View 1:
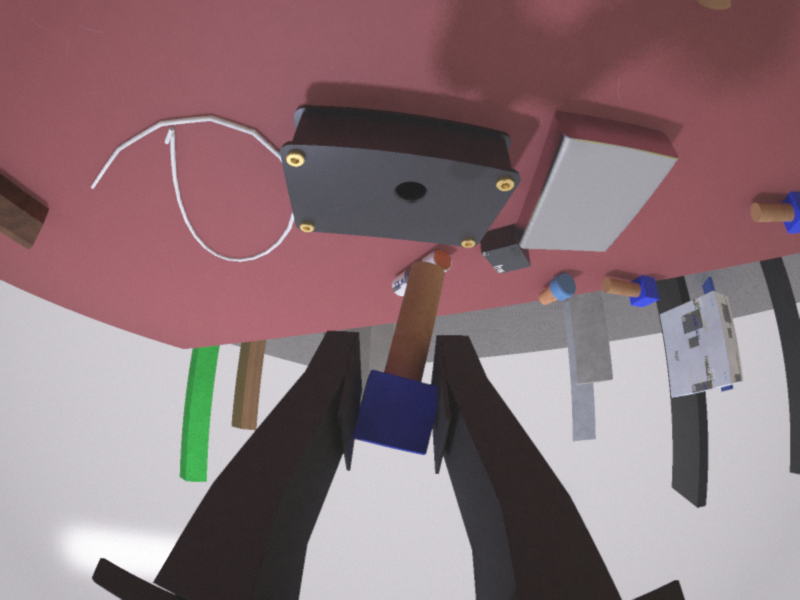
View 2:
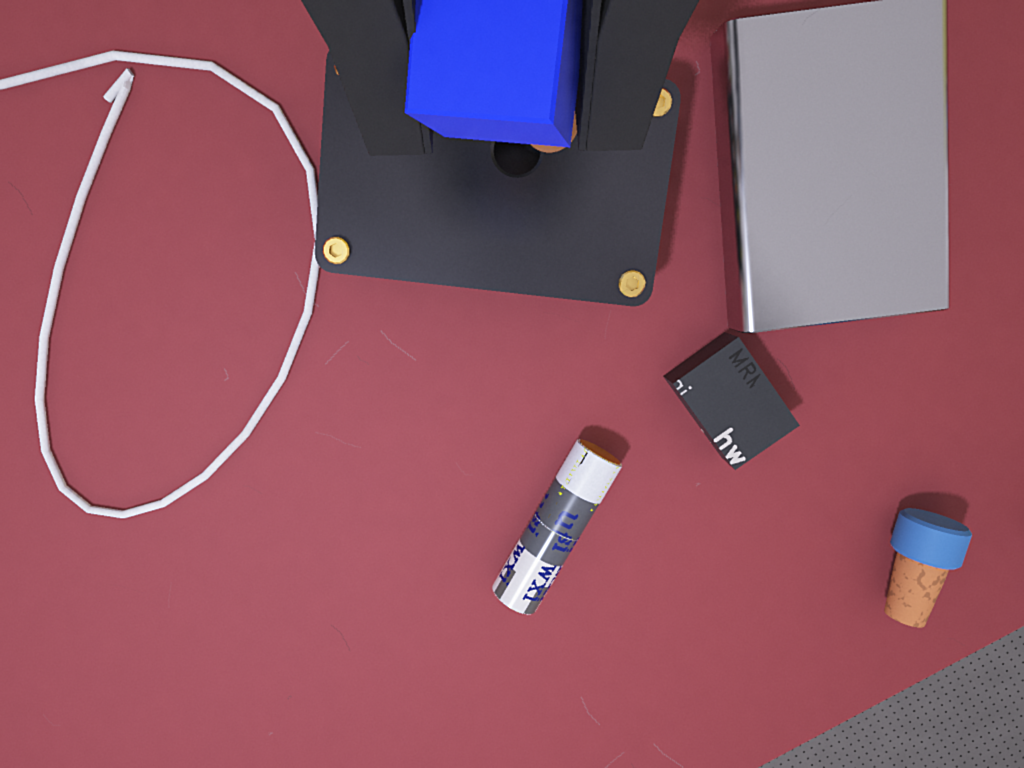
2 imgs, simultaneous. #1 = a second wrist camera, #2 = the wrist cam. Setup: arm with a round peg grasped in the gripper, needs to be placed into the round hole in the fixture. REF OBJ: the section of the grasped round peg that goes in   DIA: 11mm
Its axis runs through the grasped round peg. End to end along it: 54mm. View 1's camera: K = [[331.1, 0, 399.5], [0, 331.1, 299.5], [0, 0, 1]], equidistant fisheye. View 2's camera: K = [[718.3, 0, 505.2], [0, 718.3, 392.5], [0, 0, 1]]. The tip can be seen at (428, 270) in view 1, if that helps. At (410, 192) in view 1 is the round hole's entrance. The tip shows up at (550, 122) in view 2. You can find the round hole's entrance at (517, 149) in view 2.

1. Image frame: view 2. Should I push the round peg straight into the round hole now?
No. Swing the round peg's rear end 12° right, pivoting on its tip. Move the round peg 6 mm left and 1 mm down in the image. Then guide it straight in.
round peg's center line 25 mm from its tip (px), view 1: (410, 345)
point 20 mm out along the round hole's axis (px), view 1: (409, 238)
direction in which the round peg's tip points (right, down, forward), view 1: [0.24, -0.90, 0.37]
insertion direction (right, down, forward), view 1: [0.03, -0.93, 0.36]
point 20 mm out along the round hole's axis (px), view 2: (518, 135)
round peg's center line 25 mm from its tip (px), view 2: (527, 92)
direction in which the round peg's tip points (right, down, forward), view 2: [0.20, -0.17, 0.96]
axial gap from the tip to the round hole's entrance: 32 mm
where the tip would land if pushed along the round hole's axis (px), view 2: (542, 147)
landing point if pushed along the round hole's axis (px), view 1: (427, 192)
